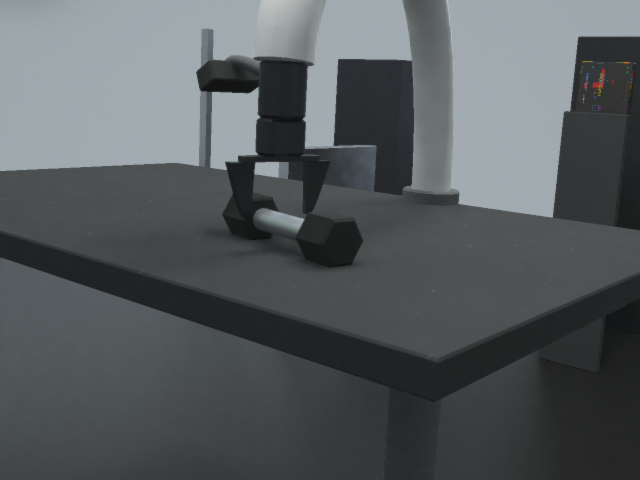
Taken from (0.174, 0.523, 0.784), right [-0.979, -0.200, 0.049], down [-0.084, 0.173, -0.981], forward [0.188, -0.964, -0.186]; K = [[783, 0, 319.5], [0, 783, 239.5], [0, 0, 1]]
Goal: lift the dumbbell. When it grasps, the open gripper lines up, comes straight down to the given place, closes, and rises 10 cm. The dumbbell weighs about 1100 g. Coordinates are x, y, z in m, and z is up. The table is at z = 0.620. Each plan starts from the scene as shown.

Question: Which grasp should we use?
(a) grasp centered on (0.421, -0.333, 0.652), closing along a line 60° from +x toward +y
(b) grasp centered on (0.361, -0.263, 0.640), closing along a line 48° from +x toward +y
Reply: (b)

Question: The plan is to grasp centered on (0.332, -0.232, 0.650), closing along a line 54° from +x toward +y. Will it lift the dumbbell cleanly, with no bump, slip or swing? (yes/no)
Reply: no

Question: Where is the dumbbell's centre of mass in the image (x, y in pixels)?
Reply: (287, 226)
